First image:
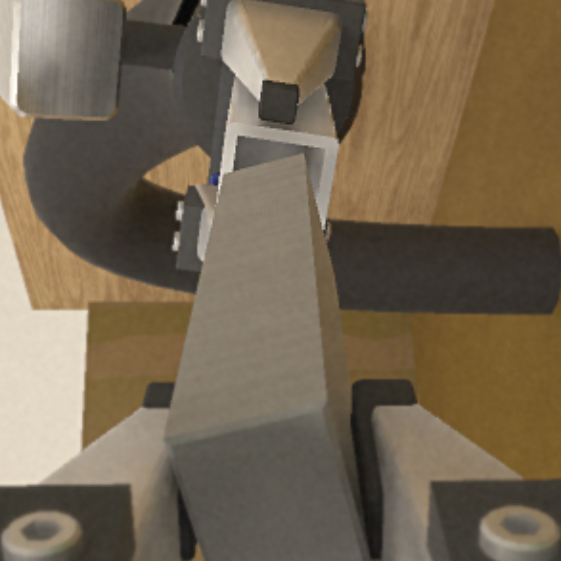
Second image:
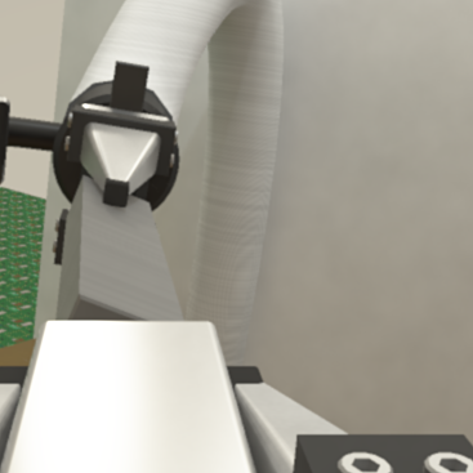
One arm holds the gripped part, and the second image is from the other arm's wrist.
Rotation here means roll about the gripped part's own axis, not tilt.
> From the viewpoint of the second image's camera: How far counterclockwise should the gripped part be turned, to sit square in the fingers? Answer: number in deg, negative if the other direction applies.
14.1

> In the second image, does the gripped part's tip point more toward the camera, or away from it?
Toward
